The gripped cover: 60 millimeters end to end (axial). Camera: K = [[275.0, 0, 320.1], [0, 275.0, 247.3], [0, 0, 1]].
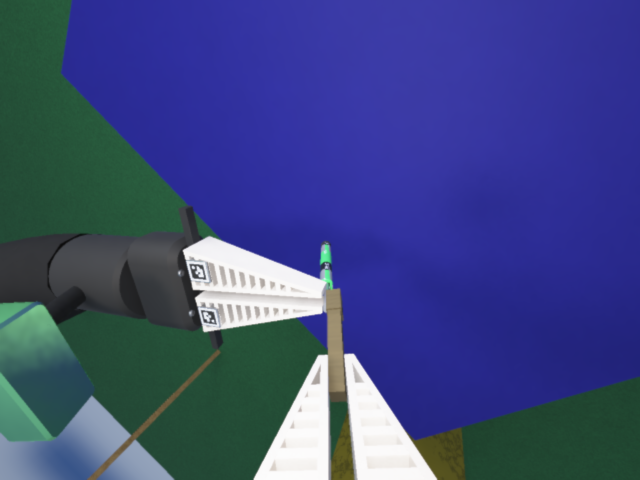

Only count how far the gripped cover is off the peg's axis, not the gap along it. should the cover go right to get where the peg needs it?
no
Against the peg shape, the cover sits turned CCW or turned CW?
CCW
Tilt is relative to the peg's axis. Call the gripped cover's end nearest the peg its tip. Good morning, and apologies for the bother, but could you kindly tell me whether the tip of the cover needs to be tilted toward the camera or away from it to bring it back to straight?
Away
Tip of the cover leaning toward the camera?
Yes
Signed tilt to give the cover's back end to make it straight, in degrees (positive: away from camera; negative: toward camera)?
-16°
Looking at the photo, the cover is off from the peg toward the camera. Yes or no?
Yes
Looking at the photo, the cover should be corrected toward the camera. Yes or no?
No
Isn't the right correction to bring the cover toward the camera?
No
